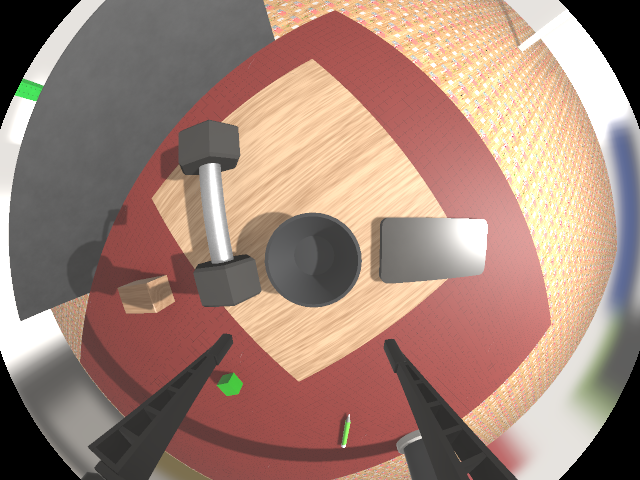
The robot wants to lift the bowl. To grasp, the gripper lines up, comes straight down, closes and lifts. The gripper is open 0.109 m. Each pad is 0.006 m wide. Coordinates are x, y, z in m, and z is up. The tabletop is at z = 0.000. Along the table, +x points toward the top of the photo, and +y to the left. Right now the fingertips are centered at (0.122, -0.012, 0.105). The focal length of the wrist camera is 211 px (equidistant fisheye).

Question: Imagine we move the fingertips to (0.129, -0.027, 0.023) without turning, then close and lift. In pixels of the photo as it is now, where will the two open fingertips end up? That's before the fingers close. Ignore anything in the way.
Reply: (274, 293) and (377, 294)

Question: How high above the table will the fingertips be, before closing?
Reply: 0.023 m

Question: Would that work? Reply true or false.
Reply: false

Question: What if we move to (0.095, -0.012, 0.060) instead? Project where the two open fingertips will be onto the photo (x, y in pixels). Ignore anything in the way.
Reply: (254, 337) and (368, 340)

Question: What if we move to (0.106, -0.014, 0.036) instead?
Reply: (261, 316) and (366, 319)
